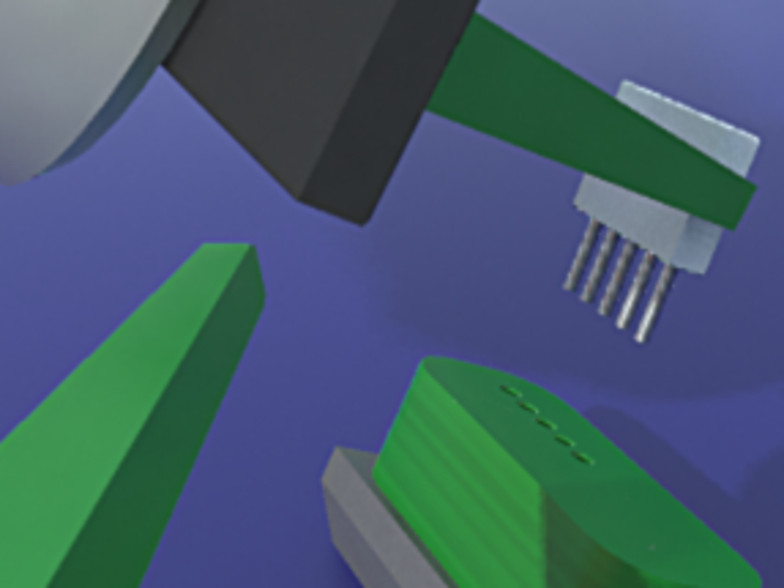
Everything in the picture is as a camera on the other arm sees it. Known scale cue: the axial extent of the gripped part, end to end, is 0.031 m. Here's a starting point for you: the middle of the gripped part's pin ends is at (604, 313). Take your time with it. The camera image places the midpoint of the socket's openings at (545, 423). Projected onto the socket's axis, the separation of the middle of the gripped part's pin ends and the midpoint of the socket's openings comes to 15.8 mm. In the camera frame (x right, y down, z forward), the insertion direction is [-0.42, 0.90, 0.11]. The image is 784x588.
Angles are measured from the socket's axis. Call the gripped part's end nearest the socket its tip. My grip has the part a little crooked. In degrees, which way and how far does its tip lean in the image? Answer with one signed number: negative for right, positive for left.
-2°
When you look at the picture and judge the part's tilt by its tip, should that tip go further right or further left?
The tip should go further left.
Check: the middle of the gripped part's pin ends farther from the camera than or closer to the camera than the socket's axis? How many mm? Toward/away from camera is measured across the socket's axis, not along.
7 mm farther
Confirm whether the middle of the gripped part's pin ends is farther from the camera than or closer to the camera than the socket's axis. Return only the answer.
Farther
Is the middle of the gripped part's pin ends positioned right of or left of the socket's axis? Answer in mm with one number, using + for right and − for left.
1
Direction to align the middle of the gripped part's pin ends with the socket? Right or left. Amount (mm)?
1 mm left
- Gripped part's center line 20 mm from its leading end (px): (658, 180)
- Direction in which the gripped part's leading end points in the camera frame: [-0.39, 0.92, 0.11]
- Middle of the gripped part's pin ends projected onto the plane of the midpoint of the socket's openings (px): (557, 415)
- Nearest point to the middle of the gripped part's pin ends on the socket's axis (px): (593, 318)
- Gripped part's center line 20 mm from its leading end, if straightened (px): (664, 183)
